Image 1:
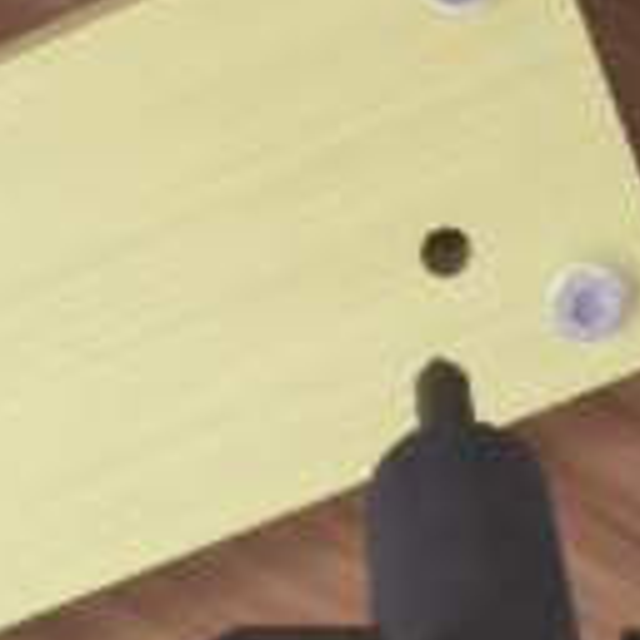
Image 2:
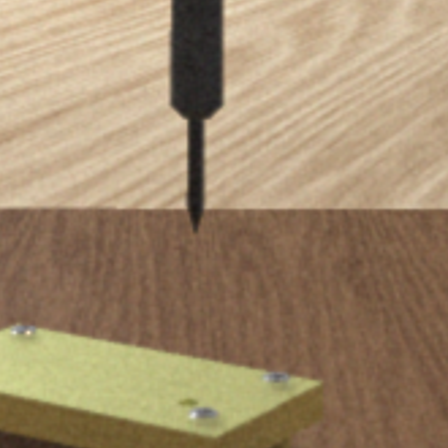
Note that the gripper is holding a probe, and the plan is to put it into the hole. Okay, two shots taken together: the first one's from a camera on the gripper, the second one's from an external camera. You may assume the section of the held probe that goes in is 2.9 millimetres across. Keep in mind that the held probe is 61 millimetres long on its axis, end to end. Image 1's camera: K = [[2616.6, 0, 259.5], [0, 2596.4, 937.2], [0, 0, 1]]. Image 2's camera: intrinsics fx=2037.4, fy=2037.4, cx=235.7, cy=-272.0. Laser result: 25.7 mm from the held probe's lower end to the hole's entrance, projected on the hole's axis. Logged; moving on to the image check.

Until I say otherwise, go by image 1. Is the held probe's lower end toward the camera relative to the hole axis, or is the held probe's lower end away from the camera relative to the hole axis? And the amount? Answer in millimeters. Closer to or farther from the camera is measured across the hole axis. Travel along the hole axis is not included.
Toward, 2 mm

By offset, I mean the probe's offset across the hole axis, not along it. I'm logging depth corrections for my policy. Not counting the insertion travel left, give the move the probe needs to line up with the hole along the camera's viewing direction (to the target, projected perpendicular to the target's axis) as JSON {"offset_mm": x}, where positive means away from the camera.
{"offset_mm": 2}

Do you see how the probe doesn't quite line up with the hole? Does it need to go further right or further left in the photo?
It needs to go further right.

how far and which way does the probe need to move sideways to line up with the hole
1 mm right
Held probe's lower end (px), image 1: (438, 359)
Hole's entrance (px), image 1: (446, 252)
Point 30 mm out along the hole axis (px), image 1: (473, 428)
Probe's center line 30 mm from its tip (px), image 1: (468, 596)
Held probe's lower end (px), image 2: (195, 233)
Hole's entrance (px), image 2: (188, 402)
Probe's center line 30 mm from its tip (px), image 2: (197, 42)
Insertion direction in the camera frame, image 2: [-0.01, 1.00, -0.02]
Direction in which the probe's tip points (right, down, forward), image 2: [-0.01, 1.00, -0.02]
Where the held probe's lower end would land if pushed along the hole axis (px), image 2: (194, 397)
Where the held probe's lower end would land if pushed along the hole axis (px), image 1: (420, 217)

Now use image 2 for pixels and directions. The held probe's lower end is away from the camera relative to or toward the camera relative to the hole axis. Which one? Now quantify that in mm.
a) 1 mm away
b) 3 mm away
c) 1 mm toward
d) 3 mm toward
b
